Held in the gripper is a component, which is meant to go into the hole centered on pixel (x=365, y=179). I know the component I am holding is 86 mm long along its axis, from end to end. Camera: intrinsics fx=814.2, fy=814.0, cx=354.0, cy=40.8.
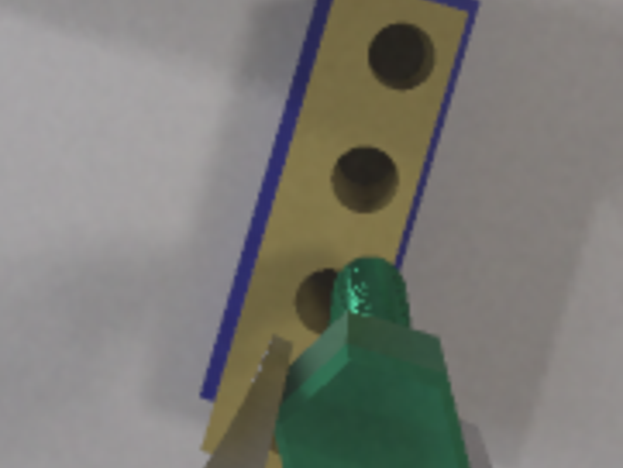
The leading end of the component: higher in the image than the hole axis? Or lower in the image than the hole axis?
Lower
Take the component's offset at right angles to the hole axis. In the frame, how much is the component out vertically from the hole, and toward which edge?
25.0 mm, toward the bottom edge
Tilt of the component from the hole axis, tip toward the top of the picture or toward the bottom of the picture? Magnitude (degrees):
0.0 deg
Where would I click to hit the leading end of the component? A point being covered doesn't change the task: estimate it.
[369, 290]
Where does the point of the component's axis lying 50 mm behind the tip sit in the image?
[370, 365]
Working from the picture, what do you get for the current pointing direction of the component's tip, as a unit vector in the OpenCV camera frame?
[0.02, -0.01, 1.00]
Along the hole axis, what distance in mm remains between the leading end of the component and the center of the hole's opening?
Unclear when looking along the axis: roughly 9 to 35 mm. A side view would settle it.
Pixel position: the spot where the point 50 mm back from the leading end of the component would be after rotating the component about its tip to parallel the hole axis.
[370, 365]
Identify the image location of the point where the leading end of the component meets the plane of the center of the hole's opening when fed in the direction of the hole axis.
[369, 260]
